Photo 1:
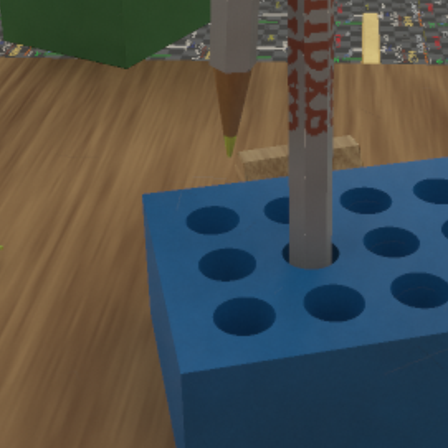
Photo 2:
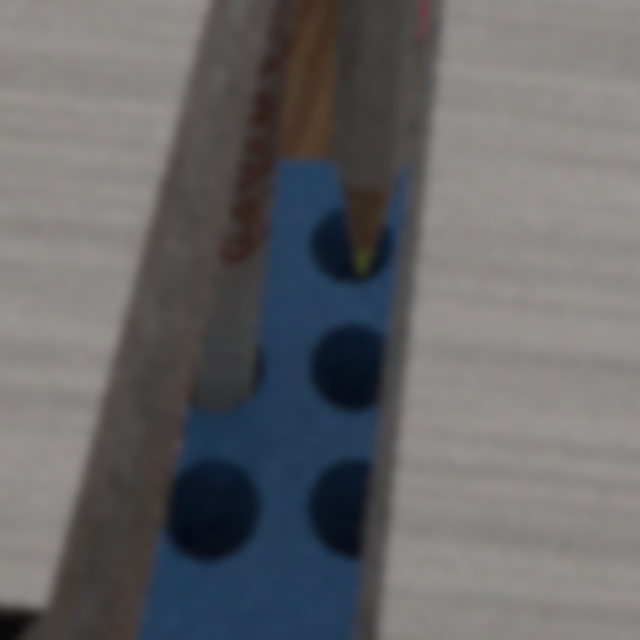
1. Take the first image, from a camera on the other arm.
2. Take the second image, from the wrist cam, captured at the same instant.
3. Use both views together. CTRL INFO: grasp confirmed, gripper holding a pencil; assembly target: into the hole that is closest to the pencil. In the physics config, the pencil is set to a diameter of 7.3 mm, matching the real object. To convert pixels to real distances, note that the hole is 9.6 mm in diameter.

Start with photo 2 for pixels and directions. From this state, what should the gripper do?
Swing the pencil's back end 4° to the right and 3° toward the viewer, pivoting on its lower end. Move the pencil 0.9 mm to the right and 1.4 mm away from the viewer. Then slide it straight in.
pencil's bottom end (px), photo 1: (229, 156)
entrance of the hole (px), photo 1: (227, 264)
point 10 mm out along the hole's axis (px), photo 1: (225, 211)
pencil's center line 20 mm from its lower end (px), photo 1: (233, 41)
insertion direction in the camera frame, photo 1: [0.02, 0.93, 0.38]
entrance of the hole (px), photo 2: (354, 367)
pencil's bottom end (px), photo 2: (361, 270)
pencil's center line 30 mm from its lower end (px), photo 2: (376, 57)
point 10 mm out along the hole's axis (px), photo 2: (363, 313)
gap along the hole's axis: 19.2 mm
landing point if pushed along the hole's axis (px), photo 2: (343, 378)
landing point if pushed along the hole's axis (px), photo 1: (232, 259)
